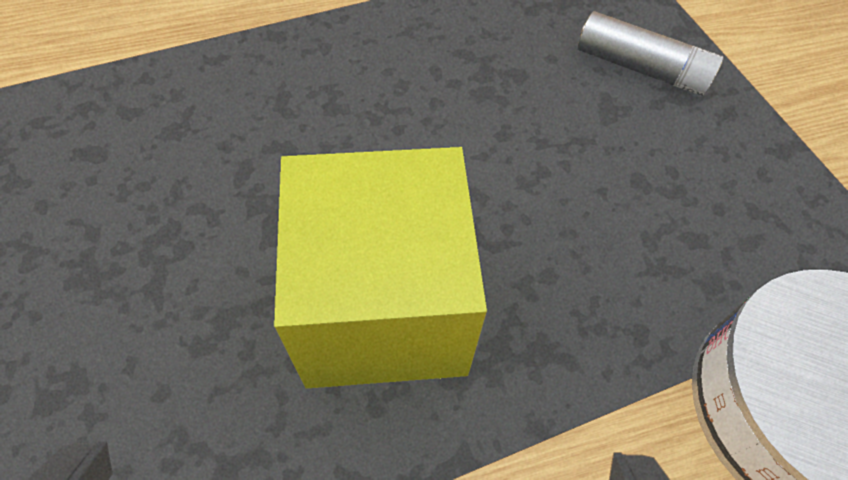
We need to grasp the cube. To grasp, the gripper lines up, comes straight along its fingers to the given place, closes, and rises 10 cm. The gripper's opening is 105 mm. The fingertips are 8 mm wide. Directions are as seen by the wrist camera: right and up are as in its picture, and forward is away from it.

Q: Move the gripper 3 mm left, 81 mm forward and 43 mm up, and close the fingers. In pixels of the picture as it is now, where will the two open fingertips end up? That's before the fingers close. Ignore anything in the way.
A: (226, 245) and (529, 253)

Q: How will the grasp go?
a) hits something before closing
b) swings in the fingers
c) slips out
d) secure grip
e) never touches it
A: d

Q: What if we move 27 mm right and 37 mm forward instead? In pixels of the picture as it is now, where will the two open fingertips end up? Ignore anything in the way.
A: (282, 407) and (666, 415)

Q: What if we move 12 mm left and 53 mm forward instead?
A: (163, 392) and (515, 400)

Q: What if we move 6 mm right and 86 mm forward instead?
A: (256, 368) and (553, 375)

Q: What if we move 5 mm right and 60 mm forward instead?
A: (227, 386) and (565, 394)
